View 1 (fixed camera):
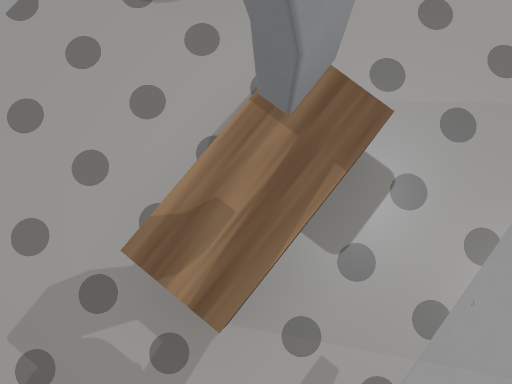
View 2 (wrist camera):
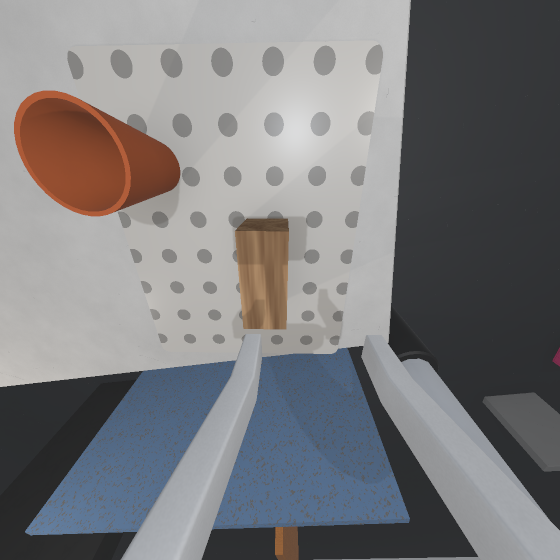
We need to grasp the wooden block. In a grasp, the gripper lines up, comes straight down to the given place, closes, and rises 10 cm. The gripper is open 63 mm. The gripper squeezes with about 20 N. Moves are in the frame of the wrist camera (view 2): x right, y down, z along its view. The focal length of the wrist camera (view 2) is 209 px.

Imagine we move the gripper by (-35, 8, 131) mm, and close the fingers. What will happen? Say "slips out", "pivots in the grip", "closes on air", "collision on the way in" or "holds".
holds

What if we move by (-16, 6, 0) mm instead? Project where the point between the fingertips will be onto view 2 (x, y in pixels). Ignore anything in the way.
(287, 355)

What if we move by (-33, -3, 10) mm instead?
(261, 337)

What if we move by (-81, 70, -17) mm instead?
(167, 484)

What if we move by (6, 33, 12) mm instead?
(318, 388)

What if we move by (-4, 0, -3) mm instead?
(307, 347)

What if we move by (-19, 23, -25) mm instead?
(281, 407)

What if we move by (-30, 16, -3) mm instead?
(264, 374)

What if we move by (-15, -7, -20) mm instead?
(289, 345)
